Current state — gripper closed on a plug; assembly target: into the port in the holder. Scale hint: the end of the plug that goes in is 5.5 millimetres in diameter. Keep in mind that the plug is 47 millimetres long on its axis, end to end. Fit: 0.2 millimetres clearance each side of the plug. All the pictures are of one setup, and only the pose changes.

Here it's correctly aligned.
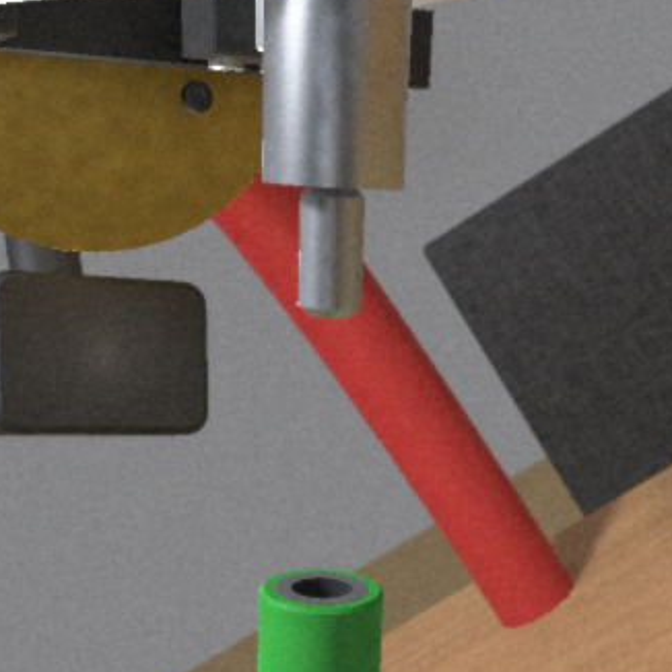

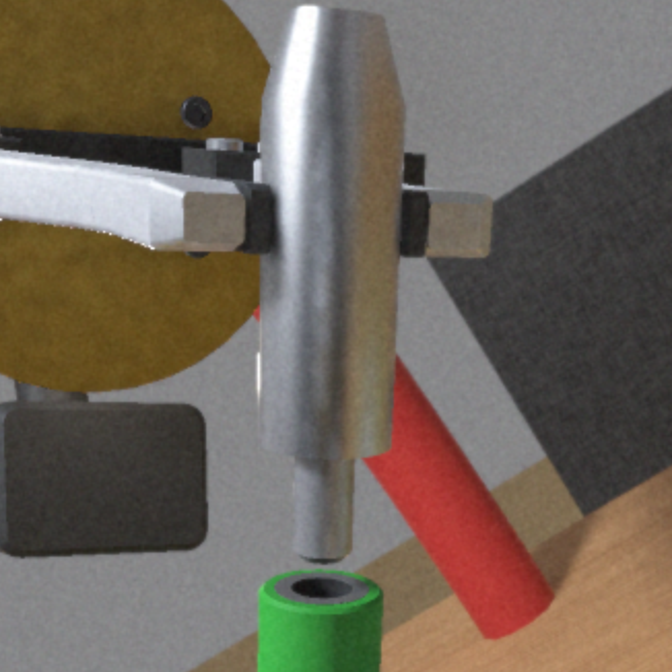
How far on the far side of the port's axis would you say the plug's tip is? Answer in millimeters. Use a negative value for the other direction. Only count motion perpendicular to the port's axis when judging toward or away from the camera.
0.1

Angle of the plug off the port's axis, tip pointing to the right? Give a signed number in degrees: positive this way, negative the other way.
0

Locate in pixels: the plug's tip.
(322, 557)

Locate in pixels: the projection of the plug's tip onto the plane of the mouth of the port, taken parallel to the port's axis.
(321, 588)

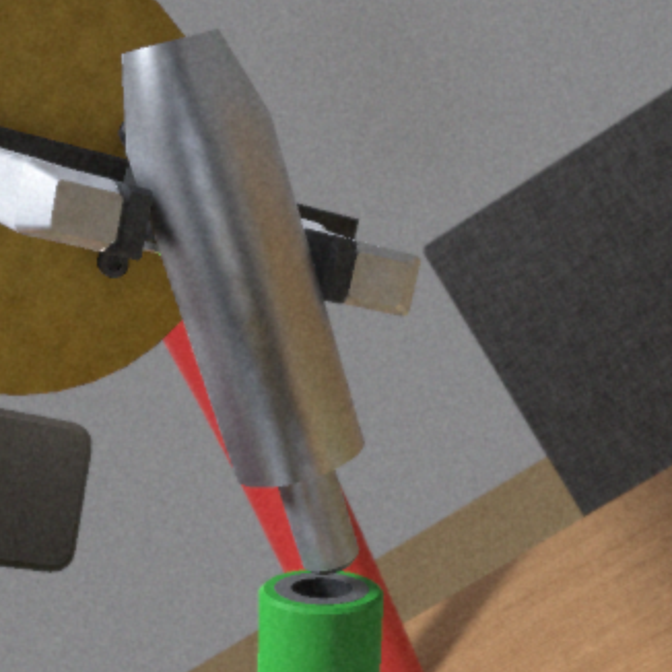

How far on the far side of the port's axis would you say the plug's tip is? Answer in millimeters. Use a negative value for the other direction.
0.6

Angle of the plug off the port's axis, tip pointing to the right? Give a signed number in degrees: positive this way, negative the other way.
17

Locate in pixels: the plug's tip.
(333, 565)

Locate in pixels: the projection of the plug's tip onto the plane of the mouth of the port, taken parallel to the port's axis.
(332, 586)

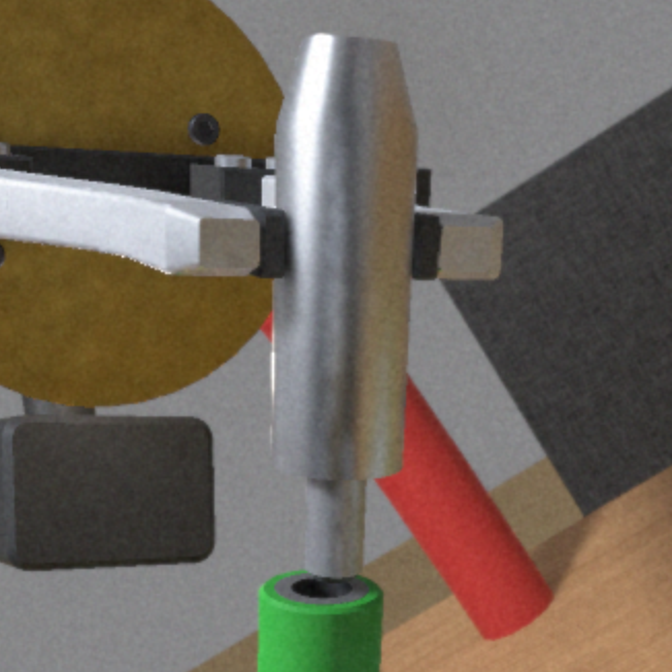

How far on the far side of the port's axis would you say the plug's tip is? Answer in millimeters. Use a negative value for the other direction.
0.4

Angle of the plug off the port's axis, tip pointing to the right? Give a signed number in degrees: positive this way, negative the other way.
0

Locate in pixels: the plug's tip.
(333, 576)

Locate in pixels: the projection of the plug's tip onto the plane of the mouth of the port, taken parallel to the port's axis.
(333, 586)

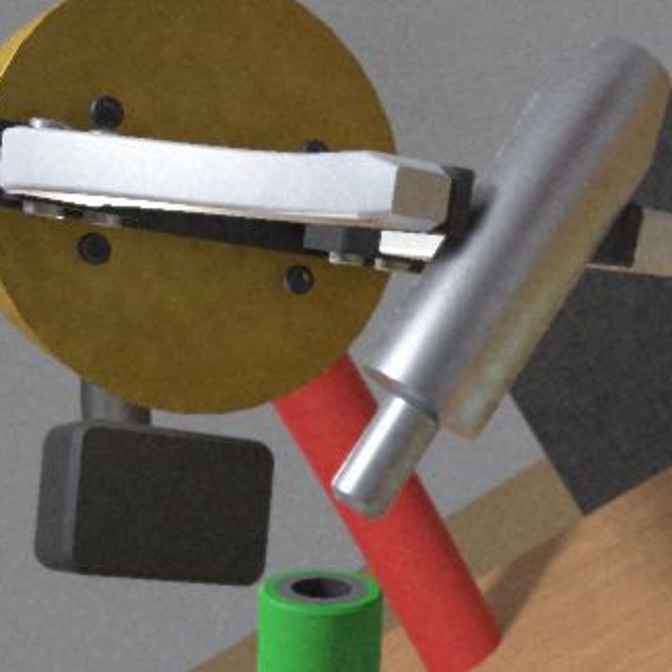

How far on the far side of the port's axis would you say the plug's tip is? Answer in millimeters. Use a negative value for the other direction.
-5.3

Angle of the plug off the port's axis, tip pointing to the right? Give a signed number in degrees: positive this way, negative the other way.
-30

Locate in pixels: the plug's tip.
(352, 508)

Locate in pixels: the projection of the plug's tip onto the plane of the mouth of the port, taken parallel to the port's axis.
(349, 608)

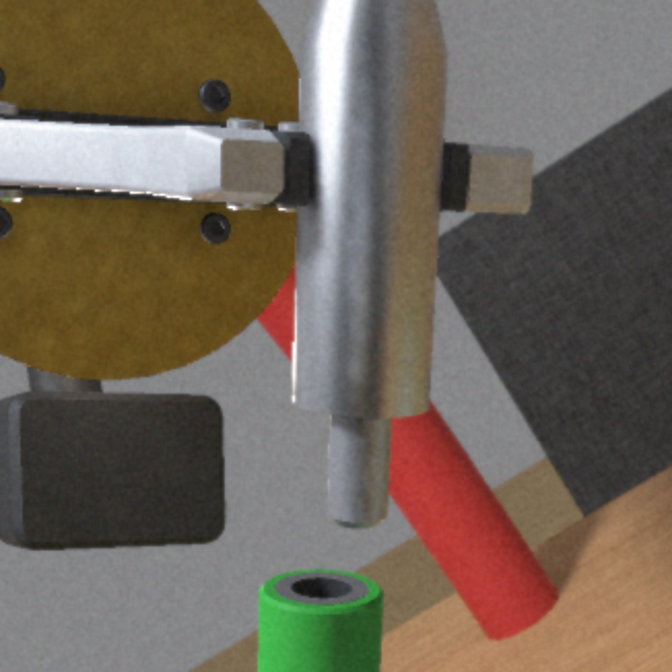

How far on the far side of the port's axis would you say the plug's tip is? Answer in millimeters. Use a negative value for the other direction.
-2.0

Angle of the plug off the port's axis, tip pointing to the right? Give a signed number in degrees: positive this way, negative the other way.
0

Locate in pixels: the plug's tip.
(357, 522)

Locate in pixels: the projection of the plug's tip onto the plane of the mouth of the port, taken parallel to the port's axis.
(354, 596)

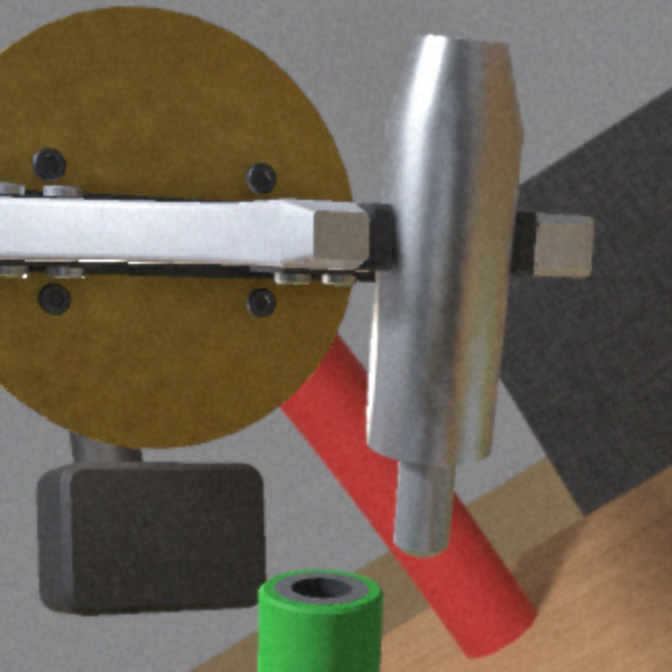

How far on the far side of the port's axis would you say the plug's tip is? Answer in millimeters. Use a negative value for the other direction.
6.5

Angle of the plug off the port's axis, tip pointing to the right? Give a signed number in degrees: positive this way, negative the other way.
-1

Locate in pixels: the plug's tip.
(420, 549)

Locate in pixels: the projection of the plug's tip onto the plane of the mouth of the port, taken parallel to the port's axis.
(419, 570)

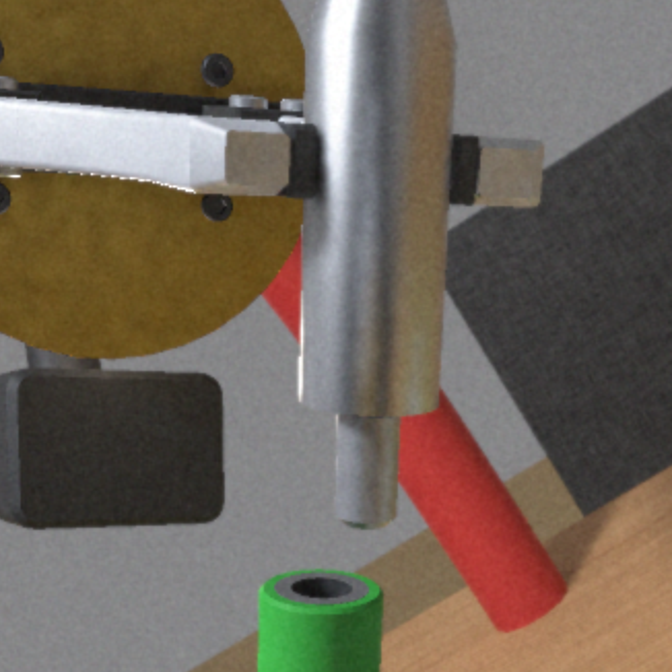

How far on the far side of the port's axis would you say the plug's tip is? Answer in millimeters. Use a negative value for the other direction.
-4.2

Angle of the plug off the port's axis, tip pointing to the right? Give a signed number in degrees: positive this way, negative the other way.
0

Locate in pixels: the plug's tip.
(365, 523)

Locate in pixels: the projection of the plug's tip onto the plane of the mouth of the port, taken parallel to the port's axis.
(362, 604)
